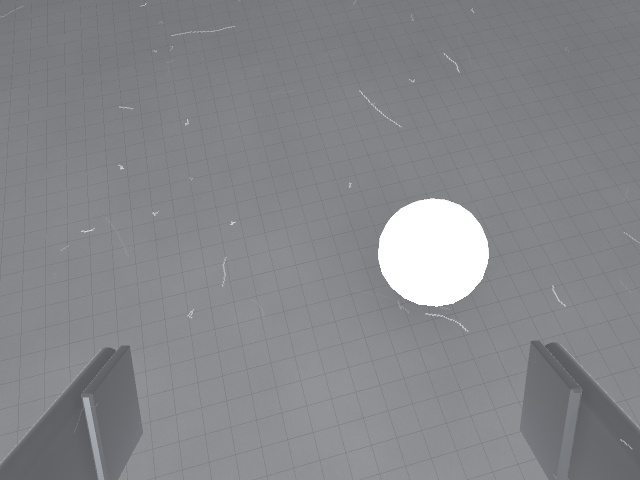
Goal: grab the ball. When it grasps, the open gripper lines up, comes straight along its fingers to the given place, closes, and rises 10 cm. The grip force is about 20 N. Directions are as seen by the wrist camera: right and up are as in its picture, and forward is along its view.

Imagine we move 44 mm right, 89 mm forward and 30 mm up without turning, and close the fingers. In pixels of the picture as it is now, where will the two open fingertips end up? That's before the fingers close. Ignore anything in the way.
(330, 246) and (537, 243)

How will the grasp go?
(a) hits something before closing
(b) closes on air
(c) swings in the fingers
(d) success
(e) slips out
d
